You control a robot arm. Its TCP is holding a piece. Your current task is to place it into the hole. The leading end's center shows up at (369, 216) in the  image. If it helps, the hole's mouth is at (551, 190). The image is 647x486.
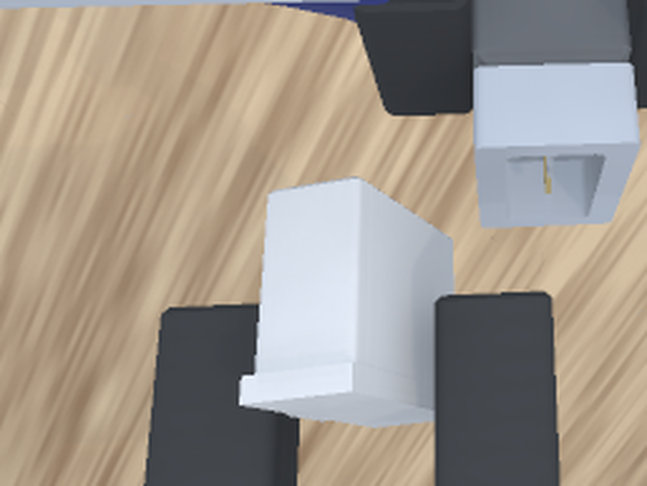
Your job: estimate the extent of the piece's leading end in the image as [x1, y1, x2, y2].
[264, 174, 455, 250]

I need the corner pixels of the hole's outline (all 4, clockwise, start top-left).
(506, 157), (607, 153), (588, 217), (506, 220)

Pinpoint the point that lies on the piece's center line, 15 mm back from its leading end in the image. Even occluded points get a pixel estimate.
(365, 392)

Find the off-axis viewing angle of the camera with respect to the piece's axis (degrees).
73°

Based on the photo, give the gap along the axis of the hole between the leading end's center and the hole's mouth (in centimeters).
0.36 cm

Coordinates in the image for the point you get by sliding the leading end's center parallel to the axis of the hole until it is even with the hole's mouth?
(370, 177)

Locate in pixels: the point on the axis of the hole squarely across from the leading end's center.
(553, 226)

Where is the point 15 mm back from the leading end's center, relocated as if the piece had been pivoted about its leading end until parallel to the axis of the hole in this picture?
(362, 393)

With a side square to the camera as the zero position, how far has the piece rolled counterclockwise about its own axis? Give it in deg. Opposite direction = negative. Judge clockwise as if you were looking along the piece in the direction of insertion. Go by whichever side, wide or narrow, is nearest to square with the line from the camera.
+26

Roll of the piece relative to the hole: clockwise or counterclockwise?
counterclockwise

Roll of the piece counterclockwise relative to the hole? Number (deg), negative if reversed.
+19

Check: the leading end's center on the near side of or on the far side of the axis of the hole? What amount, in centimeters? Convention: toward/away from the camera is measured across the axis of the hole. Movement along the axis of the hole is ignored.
near side, 0.56 cm

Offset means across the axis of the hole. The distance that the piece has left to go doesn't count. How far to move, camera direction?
5.6 mm away from the camera.

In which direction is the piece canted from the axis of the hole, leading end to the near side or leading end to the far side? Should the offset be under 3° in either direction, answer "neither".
neither

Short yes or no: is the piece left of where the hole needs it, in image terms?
Yes

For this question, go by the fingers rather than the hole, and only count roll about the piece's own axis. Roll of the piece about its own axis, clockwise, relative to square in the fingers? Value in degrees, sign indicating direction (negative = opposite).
-19
